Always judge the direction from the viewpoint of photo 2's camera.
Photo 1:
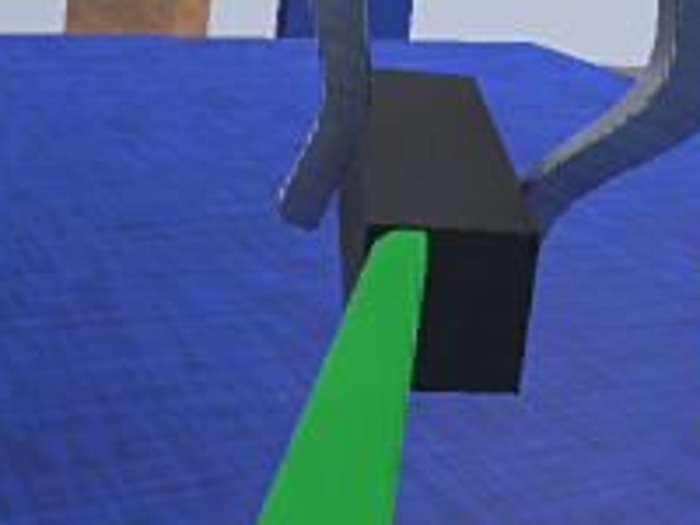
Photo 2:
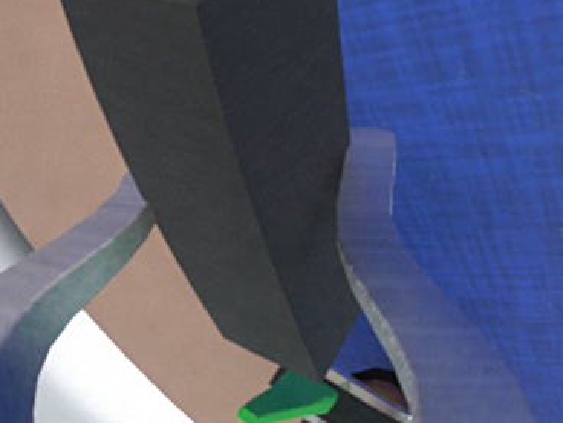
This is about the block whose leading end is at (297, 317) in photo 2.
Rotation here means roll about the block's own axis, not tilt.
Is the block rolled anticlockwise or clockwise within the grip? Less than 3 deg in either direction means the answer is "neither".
clockwise

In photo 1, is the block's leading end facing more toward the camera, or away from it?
toward
